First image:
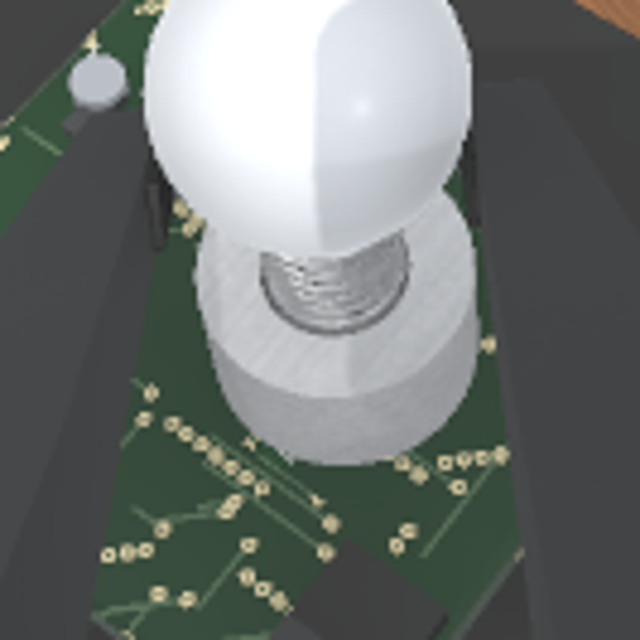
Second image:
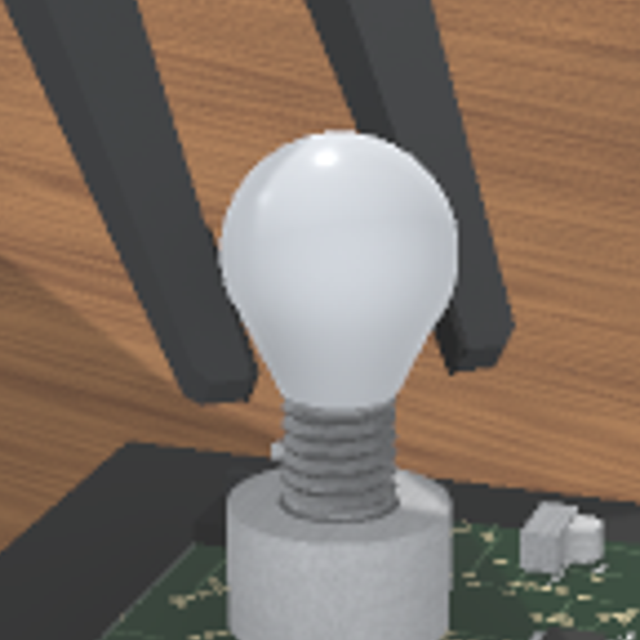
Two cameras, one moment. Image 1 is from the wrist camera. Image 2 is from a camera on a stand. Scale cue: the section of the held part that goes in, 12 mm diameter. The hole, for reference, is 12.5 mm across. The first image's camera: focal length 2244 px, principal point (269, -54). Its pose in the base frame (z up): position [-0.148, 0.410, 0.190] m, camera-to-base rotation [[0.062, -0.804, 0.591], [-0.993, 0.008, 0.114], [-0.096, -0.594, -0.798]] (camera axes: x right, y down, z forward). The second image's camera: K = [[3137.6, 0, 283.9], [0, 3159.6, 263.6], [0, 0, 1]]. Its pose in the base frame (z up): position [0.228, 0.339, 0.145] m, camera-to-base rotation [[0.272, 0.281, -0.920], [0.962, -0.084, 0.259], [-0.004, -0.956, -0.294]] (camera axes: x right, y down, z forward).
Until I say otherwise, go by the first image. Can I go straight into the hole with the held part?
Yes. It's lined up and straight, so slide it straight in.
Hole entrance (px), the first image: (334, 267)
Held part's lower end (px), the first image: (334, 266)
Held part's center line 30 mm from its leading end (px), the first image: (303, 61)
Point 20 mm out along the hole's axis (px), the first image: (315, 138)
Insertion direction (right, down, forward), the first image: [0.10, 0.59, 0.80]
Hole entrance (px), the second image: (339, 501)
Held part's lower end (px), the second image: (339, 500)
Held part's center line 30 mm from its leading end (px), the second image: (339, 217)
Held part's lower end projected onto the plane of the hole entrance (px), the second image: (339, 501)
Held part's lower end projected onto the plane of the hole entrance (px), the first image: (334, 267)
